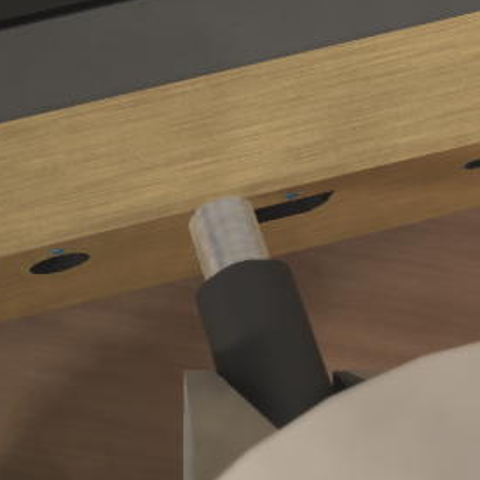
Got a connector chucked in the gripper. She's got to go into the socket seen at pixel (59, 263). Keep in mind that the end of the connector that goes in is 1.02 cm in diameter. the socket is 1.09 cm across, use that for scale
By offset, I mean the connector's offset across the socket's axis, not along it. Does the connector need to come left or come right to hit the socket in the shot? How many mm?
Left, 27.4 mm

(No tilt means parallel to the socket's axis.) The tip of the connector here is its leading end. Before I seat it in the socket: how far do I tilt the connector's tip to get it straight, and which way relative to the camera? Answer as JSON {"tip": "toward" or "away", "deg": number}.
{"tip": "toward", "deg": 15}

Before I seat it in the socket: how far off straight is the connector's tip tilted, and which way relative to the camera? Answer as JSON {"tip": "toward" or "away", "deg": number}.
{"tip": "away", "deg": 15}

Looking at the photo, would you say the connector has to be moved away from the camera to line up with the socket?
Yes

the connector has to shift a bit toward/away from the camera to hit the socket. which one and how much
away, 18.7 mm

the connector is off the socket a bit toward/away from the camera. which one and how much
toward, 18.7 mm
